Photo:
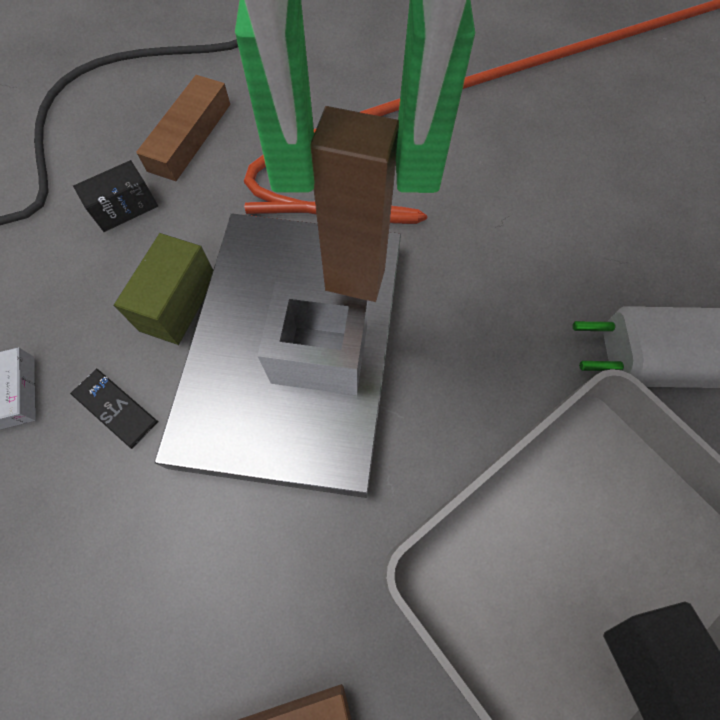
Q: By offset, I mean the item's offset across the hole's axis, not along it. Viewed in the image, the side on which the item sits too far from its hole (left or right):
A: Right
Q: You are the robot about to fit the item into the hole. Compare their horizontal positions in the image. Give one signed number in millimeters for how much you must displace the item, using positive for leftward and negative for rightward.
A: +15.9 mm
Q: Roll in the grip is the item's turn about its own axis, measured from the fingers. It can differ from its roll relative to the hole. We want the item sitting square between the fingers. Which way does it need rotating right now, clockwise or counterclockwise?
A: It needs rotating counterclockwise, by 15°.
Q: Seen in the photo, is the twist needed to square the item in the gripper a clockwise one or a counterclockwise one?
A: It's a counterclockwise twist.
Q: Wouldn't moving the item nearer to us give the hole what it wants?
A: Yes
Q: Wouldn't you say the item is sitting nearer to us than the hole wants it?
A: No
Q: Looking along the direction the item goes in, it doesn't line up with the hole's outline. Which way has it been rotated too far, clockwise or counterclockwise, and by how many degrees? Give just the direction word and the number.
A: clockwise 6
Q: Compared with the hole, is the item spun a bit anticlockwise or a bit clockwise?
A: clockwise
